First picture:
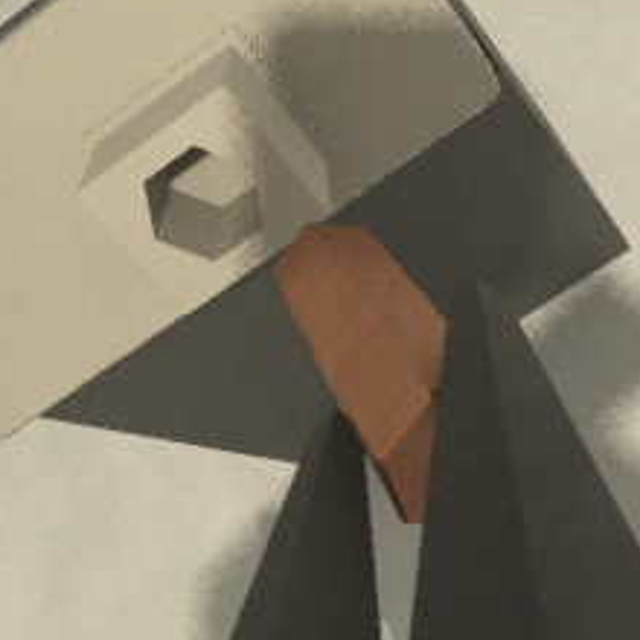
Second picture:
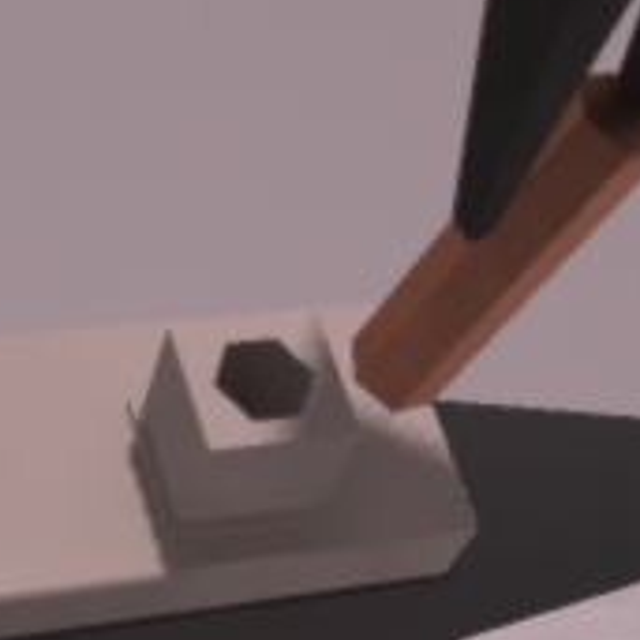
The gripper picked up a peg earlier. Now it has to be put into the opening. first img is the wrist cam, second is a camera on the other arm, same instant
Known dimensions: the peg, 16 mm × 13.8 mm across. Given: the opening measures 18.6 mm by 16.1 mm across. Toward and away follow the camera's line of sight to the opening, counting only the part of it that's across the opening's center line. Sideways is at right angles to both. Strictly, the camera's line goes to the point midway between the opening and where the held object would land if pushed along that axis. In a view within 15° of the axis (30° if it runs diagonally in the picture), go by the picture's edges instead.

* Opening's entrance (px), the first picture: [204, 205]
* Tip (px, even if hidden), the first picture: [328, 271]
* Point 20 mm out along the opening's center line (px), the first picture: [193, 263]
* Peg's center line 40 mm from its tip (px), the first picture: [412, 395]
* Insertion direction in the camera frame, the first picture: [-0.09, -0.45, 0.89]
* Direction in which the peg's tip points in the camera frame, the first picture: [-0.28, -0.34, 0.90]
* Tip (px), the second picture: [388, 375]
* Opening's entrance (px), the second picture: [265, 379]
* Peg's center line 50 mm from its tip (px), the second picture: [596, 140]
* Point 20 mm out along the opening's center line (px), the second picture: [299, 298]
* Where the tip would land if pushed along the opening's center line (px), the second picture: [354, 436]
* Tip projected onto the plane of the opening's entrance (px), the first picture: [325, 224]
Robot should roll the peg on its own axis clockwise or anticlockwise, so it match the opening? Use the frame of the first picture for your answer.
clockwise
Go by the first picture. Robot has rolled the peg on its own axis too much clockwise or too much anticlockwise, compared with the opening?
anticlockwise
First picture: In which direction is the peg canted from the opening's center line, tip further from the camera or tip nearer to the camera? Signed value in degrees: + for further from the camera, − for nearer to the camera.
7.1
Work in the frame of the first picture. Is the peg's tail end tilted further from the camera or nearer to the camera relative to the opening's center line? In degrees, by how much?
Nearer, 7.1 degrees
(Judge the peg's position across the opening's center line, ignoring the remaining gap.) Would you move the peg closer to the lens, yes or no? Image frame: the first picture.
Yes
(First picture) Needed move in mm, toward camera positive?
1.8 mm
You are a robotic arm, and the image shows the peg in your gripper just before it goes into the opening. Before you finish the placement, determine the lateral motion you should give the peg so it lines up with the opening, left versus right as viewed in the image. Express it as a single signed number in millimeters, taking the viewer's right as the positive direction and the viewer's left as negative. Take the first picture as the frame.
-17.8 mm
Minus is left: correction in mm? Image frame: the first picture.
-17.8 mm
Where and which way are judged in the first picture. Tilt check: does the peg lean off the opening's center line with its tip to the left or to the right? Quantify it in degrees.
Left, 10.7 degrees
